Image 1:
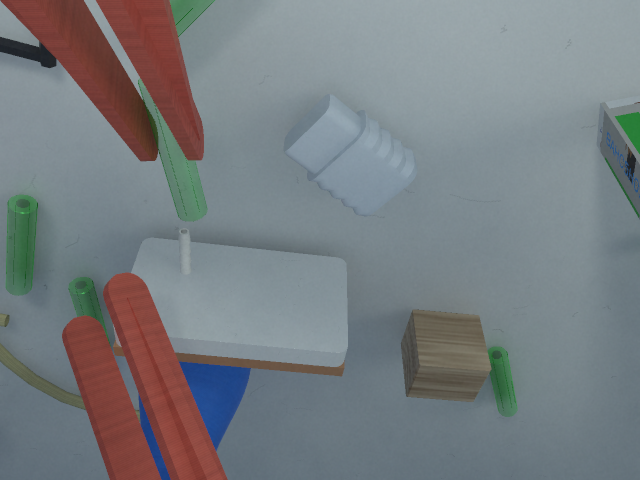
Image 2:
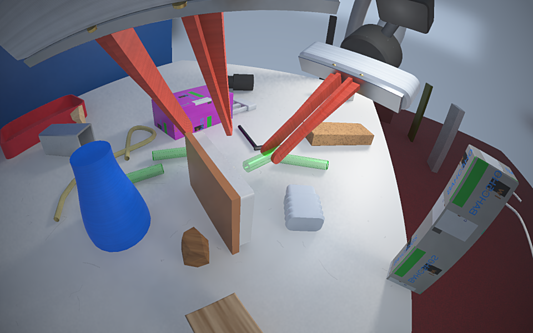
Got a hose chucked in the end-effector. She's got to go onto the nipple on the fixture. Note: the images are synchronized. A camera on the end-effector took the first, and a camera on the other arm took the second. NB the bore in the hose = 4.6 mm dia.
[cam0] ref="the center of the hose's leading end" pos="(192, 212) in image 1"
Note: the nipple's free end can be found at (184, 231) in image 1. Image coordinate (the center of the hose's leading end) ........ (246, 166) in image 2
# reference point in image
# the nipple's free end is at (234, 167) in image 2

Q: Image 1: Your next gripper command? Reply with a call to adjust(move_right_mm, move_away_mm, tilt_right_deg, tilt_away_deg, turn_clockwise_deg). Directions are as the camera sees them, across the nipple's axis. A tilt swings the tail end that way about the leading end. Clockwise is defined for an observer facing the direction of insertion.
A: adjust(-3.0, 0.8, 11, -2, 0)
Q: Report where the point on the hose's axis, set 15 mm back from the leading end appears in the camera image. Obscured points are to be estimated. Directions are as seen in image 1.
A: (182, 175)
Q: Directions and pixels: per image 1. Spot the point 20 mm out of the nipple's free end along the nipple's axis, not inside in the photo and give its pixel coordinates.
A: (182, 184)
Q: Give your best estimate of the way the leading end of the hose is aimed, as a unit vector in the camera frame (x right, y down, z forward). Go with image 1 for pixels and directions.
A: [0.06, 0.72, 0.69]
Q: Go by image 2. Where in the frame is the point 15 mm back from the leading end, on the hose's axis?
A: (259, 160)
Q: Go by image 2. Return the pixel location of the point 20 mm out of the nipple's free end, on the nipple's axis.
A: (255, 161)
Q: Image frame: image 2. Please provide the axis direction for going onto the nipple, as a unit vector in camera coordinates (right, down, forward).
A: [-0.83, 0.26, -0.50]
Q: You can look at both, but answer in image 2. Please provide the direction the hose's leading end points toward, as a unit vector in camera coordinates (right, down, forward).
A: [-0.71, 0.36, -0.60]
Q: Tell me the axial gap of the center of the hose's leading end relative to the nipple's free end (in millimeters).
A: 9 mm
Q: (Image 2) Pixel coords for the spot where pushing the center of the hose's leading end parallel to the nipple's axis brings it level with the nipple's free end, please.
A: (236, 169)
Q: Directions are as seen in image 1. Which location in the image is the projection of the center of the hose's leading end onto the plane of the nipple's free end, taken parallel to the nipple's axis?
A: (193, 232)
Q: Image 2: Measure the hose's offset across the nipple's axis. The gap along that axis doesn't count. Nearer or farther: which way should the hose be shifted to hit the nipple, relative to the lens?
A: Farther
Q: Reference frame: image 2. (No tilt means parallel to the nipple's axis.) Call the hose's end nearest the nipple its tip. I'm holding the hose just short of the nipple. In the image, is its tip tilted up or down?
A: Down
